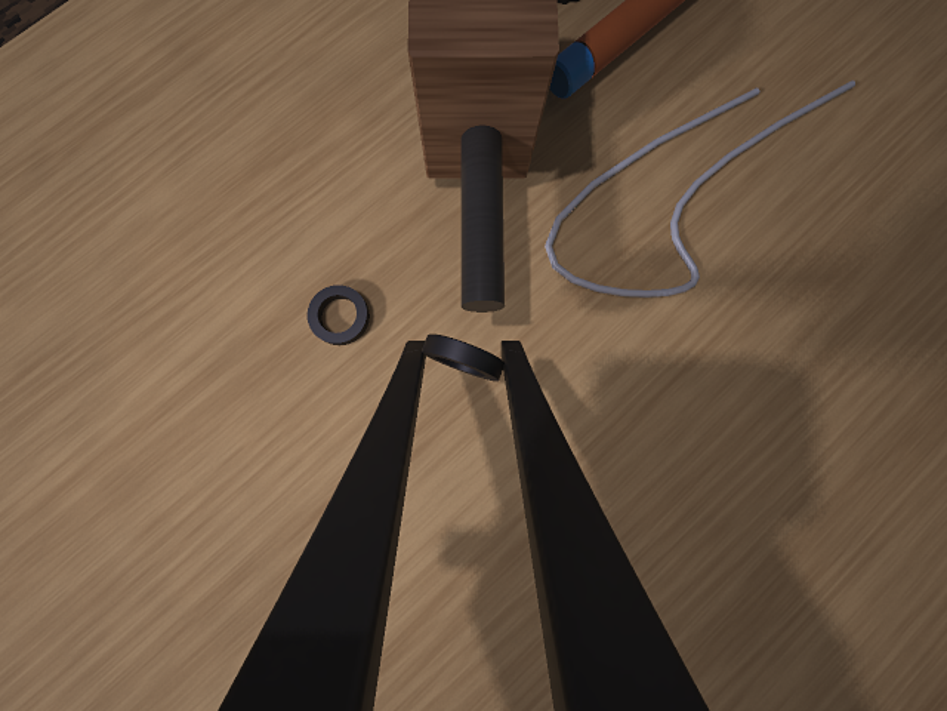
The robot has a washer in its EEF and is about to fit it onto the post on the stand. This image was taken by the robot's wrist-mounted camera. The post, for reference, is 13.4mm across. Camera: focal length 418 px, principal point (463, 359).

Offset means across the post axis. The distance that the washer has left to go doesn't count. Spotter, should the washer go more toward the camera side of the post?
No
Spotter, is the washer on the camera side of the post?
Yes
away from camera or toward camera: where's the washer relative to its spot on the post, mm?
toward camera, 15 mm
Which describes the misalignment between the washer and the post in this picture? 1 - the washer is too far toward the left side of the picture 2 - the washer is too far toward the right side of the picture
1
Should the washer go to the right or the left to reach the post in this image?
The right
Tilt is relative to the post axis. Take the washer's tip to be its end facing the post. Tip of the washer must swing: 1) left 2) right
1
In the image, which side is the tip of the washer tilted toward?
Right
